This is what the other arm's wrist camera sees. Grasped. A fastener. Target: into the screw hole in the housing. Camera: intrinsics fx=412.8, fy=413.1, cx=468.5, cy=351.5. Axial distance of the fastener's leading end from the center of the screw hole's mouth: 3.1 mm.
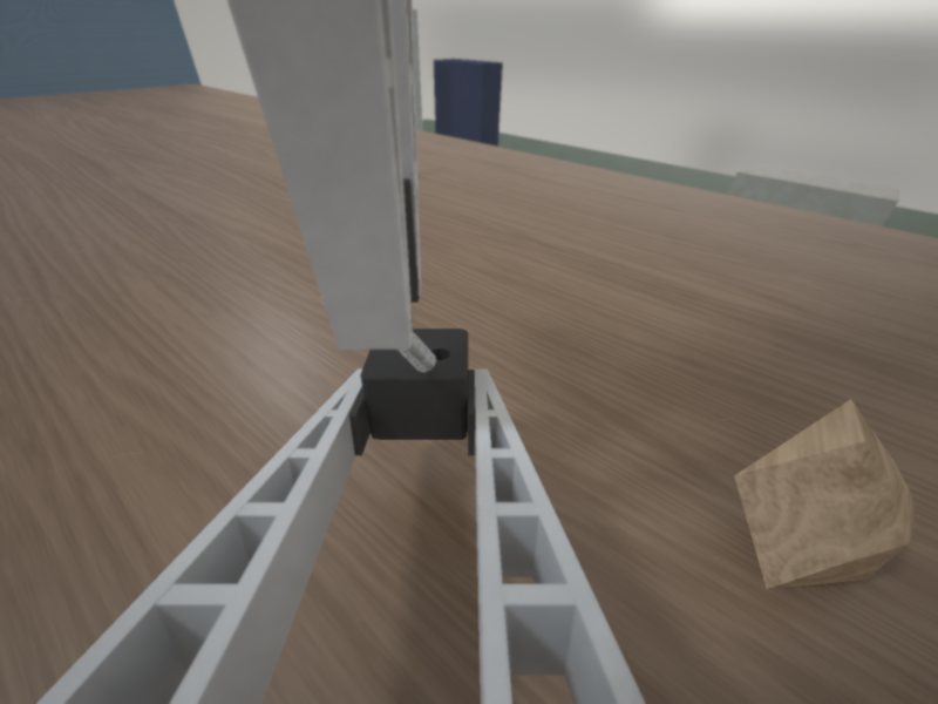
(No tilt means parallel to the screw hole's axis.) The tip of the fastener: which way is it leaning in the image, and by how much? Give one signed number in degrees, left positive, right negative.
-24.1°
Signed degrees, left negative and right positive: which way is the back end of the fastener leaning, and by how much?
-24.1°
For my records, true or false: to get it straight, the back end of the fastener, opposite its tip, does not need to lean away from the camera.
False
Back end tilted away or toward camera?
toward
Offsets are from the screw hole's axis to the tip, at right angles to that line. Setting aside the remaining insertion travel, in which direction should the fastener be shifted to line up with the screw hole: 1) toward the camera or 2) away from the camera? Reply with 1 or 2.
2
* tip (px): (426, 363)
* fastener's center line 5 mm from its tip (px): (418, 354)
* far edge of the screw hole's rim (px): (439, 348)
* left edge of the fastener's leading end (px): (417, 366)
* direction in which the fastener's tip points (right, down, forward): [0.37, 0.50, 0.78]
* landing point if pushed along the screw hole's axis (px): (427, 372)
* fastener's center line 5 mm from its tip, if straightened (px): (425, 347)
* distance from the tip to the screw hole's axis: 0.95 cm
